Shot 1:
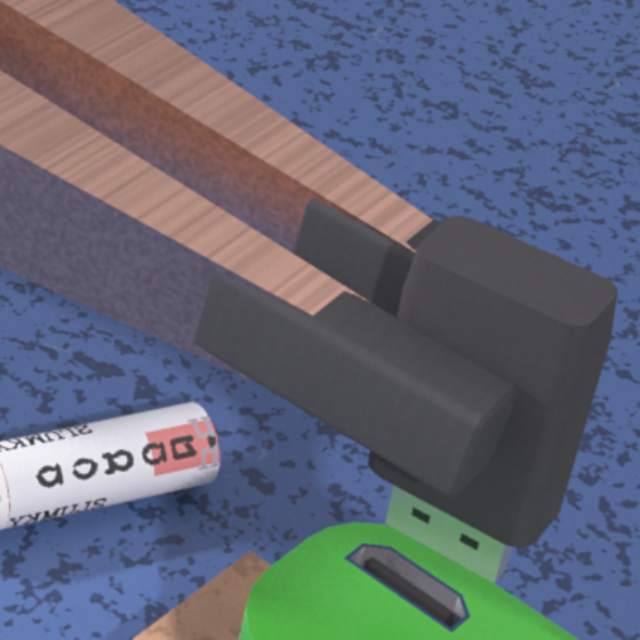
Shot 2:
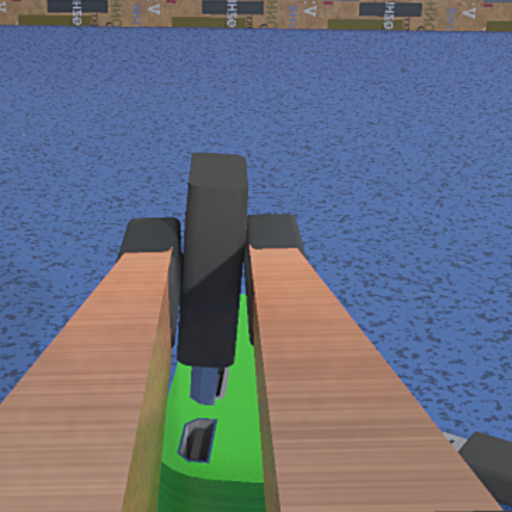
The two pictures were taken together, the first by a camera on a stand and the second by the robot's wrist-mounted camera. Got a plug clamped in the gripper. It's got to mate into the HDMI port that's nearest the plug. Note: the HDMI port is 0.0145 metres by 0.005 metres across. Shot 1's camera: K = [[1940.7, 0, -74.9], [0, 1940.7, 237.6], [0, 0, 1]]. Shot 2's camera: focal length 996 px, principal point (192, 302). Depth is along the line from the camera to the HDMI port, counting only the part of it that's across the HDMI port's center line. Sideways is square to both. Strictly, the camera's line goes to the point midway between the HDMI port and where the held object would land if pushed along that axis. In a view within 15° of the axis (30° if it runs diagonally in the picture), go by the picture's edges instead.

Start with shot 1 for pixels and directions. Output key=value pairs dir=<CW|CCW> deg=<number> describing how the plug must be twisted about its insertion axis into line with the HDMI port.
dir=CW deg=6
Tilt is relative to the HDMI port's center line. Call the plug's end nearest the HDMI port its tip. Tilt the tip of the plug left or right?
Left
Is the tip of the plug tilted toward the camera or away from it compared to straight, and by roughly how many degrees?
Away from the camera, 3°
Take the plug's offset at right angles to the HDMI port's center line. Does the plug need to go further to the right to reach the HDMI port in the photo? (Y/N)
N
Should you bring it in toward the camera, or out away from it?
Out away from it
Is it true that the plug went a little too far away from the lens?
No
